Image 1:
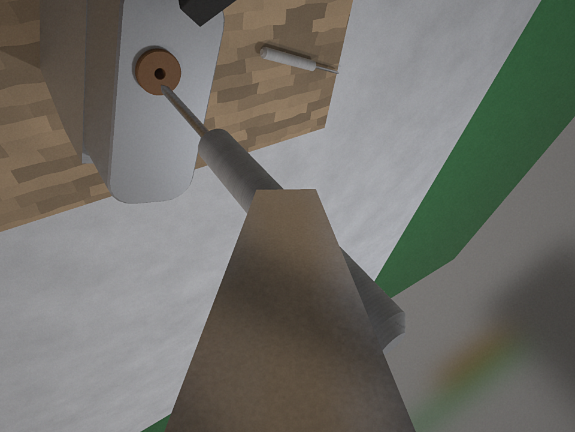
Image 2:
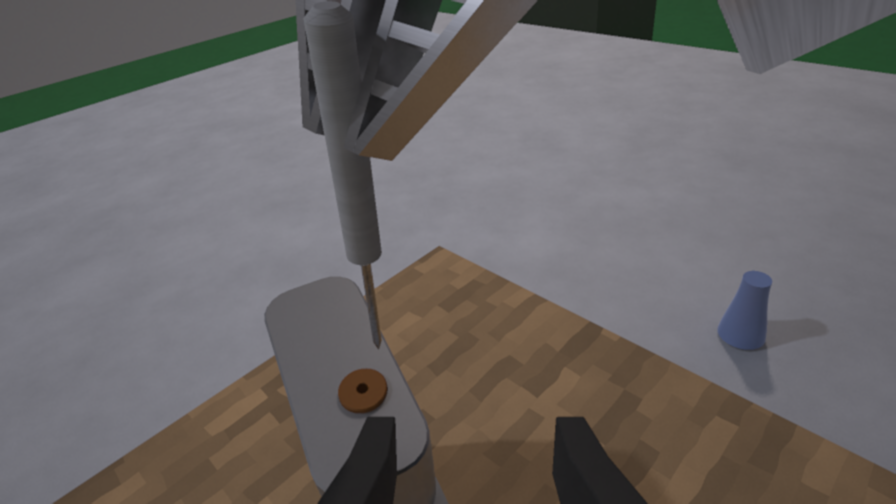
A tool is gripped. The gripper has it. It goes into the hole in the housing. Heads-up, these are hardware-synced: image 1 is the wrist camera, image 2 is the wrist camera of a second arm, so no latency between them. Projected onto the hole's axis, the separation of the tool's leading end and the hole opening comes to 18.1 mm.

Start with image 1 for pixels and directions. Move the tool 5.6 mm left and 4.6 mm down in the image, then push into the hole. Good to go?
Not yet. That move goes the wrong way. Tilt the tool's tail end 2° right, pivoting on its leading end. Move the tool 5.6 mm right and 4.6 mm down in the image. Then push it straight in.
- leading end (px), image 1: (161, 85)
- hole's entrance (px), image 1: (160, 73)
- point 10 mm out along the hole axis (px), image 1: (171, 84)
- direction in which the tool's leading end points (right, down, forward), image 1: [-0.55, -0.60, 0.59]
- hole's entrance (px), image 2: (362, 388)
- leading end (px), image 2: (378, 349)
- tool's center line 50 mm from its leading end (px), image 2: (357, 210)
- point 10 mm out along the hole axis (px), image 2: (357, 369)
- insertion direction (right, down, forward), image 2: [0.04, 0.74, 0.67]
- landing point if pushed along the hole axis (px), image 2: (385, 384)
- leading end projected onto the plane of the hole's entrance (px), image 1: (139, 64)
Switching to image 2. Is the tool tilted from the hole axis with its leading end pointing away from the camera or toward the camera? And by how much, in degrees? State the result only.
toward, 1°
